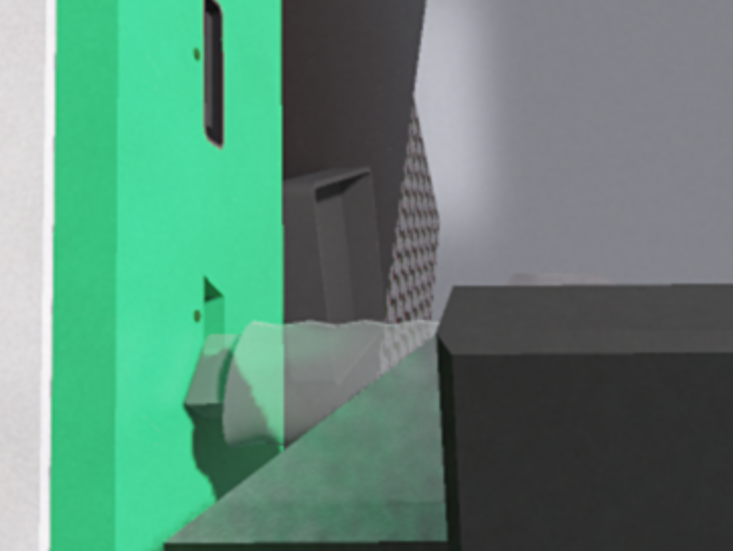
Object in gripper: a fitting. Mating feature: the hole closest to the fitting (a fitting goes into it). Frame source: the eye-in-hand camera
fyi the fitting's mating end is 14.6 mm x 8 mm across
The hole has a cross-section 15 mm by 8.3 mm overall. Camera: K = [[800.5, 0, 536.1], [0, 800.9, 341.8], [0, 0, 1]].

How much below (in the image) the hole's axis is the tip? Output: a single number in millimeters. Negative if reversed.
+10.7

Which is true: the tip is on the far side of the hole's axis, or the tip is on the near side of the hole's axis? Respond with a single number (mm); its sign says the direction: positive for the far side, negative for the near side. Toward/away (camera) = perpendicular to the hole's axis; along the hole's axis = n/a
-5.7

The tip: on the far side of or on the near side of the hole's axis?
Near side

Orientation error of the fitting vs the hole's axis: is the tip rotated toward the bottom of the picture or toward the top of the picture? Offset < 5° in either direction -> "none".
none

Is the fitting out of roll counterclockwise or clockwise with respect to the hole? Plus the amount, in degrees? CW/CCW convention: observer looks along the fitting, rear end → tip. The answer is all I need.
36° clockwise

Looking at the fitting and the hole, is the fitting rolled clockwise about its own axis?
Yes
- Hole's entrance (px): (214, 320)
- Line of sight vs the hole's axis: 66°

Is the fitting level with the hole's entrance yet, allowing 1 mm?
Yes
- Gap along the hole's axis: 0.3 mm
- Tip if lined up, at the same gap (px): (216, 319)
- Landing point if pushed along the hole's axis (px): (201, 382)
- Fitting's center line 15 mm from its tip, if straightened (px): (291, 379)
